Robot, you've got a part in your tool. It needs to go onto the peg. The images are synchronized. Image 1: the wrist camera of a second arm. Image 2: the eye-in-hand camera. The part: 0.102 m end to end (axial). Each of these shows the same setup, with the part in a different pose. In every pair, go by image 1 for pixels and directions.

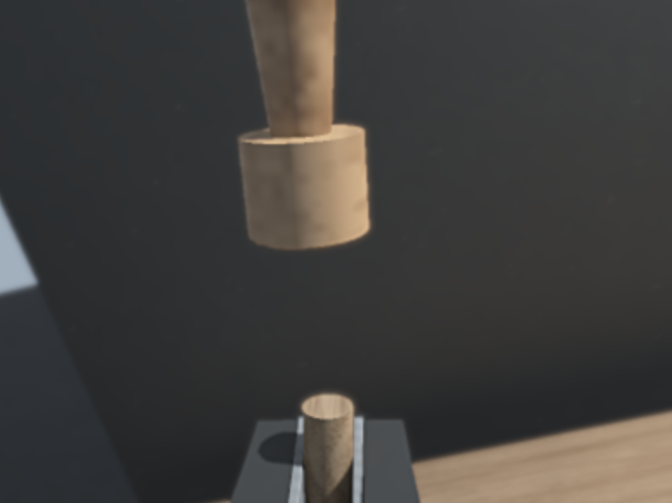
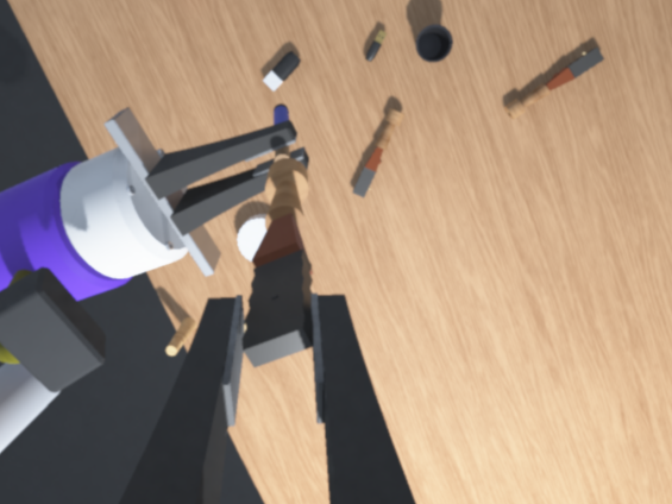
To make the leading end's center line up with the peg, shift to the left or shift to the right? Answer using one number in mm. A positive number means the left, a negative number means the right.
-2.0
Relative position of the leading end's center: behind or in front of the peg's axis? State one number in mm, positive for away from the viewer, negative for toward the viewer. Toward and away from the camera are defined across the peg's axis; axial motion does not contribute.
+3.2
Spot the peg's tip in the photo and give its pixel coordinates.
(327, 406)
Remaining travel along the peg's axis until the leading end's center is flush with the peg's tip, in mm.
25.2 mm

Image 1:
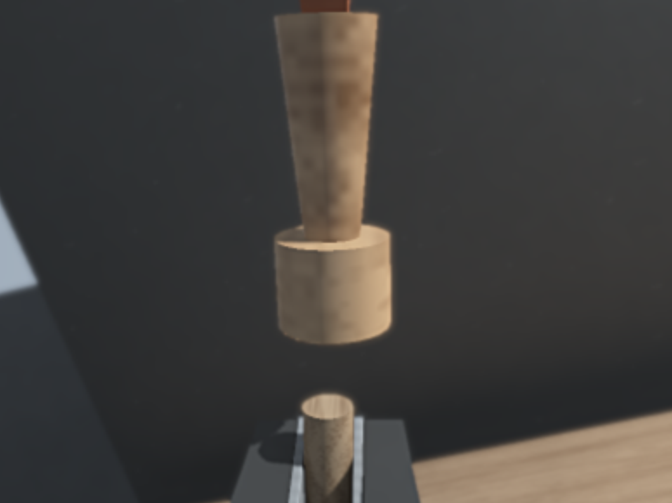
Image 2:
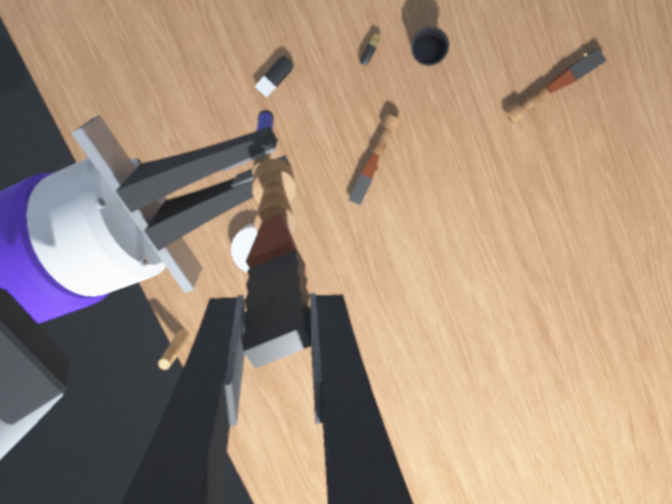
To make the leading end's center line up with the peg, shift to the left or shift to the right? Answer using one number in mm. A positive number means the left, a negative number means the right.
+1.3
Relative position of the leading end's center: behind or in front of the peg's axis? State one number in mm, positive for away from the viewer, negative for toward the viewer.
+5.7
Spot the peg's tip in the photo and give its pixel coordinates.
(327, 406)
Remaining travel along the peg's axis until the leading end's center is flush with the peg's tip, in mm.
10.5 mm

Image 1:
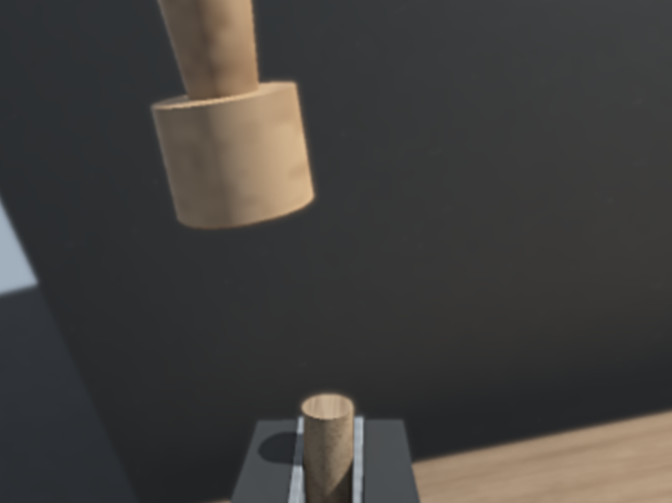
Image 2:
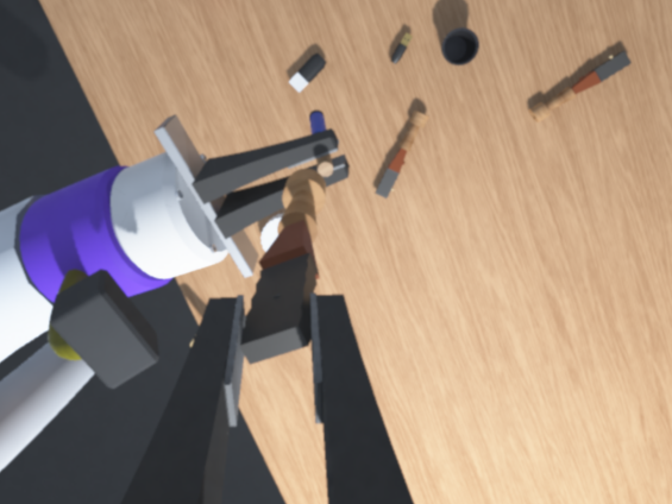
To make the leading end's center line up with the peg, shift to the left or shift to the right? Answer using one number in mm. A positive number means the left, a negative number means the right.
-9.6
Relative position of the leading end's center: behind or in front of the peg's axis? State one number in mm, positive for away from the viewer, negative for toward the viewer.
-6.1
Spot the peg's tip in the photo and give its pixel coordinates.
(327, 406)
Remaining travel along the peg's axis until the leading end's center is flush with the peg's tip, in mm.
31.0 mm

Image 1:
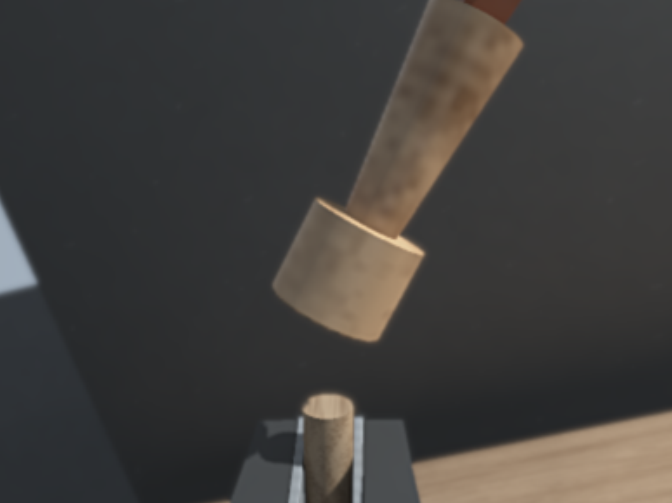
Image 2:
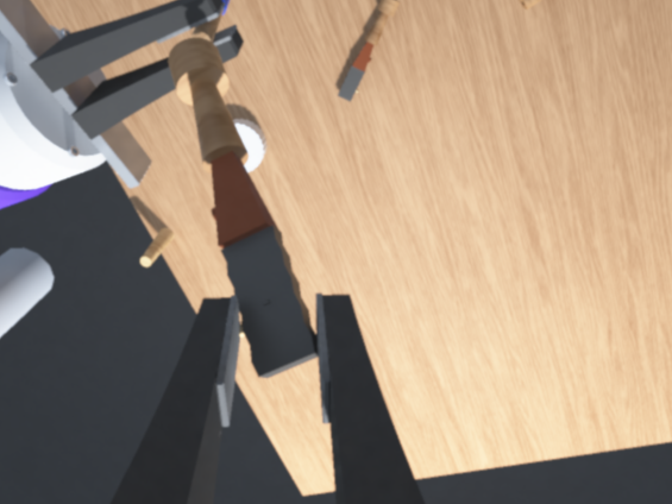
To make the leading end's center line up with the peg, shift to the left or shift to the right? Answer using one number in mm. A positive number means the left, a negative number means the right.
0.0
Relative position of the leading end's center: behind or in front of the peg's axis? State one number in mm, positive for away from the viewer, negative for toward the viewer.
0.0
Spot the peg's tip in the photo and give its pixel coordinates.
(327, 406)
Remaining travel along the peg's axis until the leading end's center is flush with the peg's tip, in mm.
14.7 mm

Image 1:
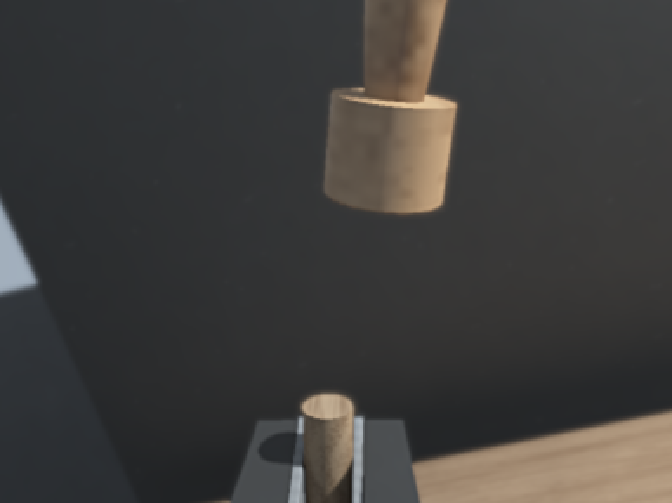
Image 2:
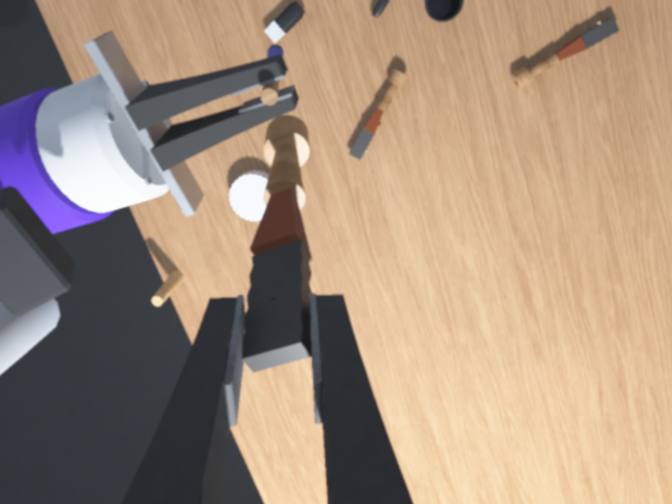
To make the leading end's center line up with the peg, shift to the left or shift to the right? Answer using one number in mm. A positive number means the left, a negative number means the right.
+8.0
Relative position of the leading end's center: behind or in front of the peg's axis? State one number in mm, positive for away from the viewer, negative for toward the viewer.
+5.5
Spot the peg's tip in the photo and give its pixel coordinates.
(327, 406)
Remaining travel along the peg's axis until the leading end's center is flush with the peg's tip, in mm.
29.6 mm
